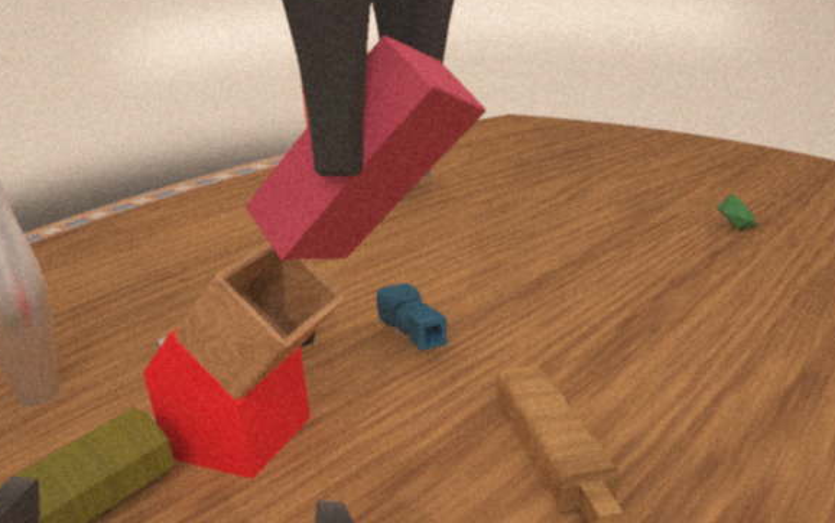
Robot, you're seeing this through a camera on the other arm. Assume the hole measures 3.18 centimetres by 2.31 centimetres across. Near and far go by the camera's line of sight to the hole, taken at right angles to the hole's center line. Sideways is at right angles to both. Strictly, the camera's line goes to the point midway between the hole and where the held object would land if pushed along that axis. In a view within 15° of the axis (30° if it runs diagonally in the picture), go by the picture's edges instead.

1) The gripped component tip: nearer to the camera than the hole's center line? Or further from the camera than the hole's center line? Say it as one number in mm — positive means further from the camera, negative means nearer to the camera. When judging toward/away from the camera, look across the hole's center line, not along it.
1.6
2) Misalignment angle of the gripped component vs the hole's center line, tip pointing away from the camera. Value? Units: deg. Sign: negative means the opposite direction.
-5
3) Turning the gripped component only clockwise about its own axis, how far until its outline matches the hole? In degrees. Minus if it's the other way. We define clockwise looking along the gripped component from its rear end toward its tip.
-20
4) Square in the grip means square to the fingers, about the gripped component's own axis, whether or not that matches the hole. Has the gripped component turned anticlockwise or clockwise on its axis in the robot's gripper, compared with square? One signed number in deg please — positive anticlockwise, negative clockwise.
-8
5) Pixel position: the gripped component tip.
(296, 234)
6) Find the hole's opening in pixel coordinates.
(284, 286)
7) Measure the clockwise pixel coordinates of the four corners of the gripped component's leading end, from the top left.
(246, 209), (310, 212), (343, 258), (281, 259)
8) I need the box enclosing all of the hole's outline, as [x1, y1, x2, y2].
[225, 241, 337, 338]
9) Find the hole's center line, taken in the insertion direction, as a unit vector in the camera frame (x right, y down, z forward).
[-0.55, 0.50, 0.67]
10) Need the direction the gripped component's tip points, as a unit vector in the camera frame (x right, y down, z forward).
[-0.59, 0.54, 0.60]
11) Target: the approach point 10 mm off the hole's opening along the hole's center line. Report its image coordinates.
(303, 264)
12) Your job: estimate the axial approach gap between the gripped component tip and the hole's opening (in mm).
15.3
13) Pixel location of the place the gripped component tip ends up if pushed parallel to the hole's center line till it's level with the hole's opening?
(268, 269)
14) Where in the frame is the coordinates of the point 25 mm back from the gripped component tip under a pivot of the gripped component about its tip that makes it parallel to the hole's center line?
(348, 171)
